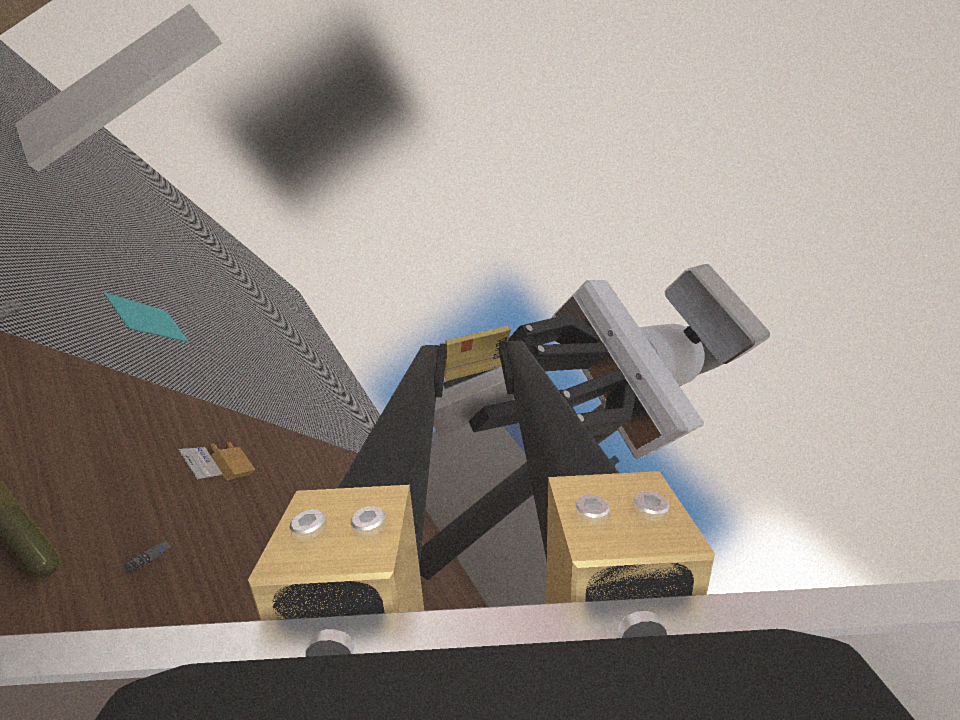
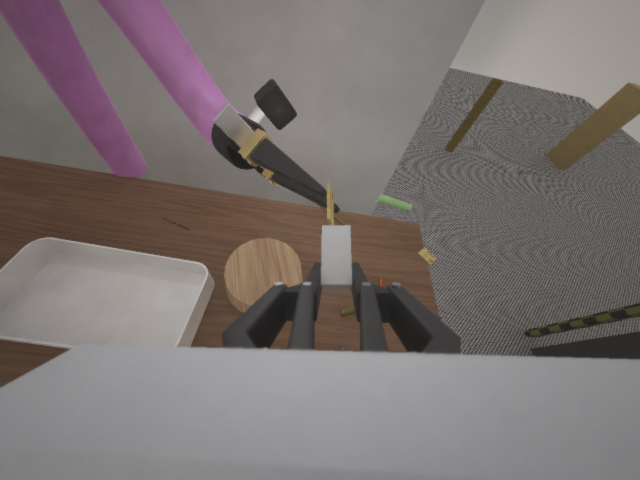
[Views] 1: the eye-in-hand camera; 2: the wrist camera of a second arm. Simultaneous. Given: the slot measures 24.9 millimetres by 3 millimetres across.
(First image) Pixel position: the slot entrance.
(469, 374)

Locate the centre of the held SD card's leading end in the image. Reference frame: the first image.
(472, 371)

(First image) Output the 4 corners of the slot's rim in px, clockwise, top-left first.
(442, 382), (493, 361), (496, 367), (445, 388)

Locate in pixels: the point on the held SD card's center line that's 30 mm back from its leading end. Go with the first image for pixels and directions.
(478, 337)

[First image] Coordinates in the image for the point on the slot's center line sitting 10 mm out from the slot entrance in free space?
(470, 365)

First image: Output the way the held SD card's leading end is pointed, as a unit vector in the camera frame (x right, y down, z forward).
[-0.08, 0.45, 0.89]

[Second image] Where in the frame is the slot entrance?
(334, 235)

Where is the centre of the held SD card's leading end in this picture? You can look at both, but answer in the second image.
(330, 224)

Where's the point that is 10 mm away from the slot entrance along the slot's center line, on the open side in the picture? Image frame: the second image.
(334, 224)

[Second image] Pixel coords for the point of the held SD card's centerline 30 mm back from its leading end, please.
(330, 192)

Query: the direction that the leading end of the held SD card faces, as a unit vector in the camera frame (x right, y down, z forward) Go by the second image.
[-0.01, 0.96, -0.29]

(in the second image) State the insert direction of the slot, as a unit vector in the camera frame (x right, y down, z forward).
[-0.02, 0.94, -0.35]

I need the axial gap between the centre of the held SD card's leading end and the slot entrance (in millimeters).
9.9 mm

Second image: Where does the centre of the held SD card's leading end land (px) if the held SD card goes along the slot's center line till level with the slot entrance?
(330, 235)

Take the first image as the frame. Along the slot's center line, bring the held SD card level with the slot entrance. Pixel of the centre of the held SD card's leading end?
(472, 380)

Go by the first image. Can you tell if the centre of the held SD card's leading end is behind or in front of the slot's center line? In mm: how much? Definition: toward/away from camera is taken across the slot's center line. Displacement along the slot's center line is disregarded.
in front, 2.9 mm

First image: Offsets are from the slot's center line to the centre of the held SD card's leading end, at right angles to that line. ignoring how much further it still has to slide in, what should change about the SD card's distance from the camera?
make it farther

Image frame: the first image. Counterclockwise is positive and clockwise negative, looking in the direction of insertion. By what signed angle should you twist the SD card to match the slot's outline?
+7°

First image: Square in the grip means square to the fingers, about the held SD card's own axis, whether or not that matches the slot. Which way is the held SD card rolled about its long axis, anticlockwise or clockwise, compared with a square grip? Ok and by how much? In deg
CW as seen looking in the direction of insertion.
anticlockwise, 15°

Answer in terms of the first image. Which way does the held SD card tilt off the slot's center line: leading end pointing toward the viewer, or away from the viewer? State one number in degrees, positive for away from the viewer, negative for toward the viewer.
-1

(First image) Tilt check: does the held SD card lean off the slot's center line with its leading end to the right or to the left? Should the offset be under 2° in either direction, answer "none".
left

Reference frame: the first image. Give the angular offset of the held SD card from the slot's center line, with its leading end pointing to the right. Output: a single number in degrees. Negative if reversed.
-3

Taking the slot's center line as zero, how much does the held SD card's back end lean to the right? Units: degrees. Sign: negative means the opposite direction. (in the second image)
0
